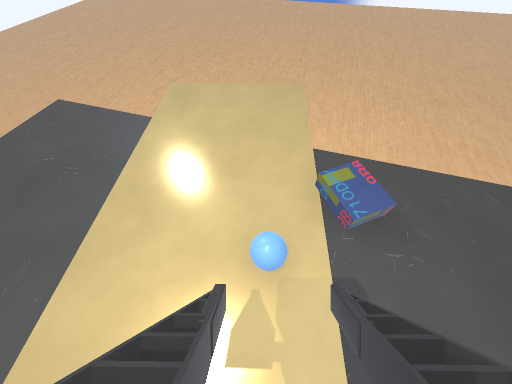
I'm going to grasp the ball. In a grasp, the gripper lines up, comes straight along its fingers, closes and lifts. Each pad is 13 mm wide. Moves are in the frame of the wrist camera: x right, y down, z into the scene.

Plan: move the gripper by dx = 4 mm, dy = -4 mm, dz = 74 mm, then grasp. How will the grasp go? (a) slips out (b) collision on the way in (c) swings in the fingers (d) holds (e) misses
d

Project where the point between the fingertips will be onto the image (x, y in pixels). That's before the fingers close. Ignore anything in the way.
(273, 251)

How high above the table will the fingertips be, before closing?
20 mm
